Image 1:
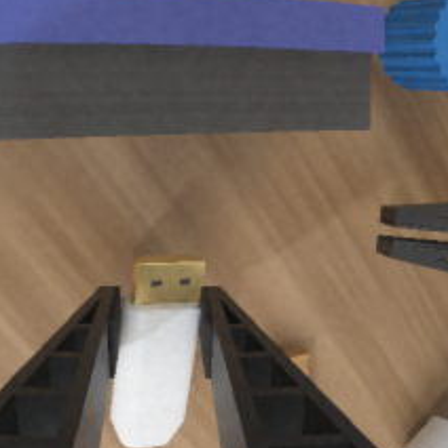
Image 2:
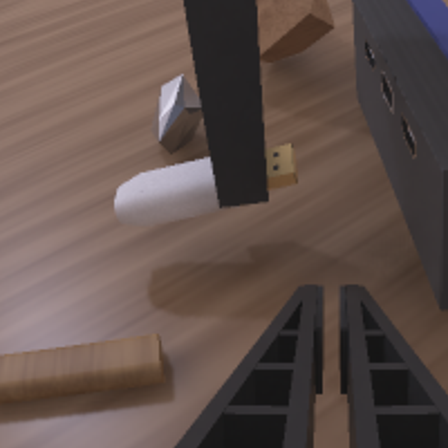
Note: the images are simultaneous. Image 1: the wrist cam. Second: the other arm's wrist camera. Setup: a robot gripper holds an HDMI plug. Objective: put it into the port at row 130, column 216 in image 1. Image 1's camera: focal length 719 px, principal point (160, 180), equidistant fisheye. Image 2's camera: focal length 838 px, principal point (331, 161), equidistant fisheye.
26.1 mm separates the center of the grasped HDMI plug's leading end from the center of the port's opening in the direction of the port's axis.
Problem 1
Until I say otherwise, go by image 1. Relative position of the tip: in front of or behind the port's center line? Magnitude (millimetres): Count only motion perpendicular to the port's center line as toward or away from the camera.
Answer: 4.2 mm behind

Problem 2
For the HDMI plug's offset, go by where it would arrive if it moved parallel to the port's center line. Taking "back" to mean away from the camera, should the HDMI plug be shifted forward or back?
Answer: forward

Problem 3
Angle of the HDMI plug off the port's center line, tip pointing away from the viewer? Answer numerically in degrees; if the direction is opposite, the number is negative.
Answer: -7

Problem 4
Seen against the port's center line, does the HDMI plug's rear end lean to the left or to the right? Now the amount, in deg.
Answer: 7° left

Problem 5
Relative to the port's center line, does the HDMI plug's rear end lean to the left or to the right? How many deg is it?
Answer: 7° left
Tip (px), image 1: (169, 258)
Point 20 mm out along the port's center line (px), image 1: (215, 233)
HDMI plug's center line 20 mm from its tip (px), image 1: (157, 346)
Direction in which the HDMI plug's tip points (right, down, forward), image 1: [0.12, -0.96, -0.25]
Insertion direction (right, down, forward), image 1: [0.00, -0.99, -0.14]
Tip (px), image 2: (295, 165)
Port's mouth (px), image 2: (409, 136)
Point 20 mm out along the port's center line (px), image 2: (322, 146)
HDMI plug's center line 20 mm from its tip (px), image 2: (214, 183)
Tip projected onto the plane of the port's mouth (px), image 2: (403, 152)
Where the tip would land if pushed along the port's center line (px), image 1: (169, 128)

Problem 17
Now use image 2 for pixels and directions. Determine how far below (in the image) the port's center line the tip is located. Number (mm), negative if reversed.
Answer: 3.5
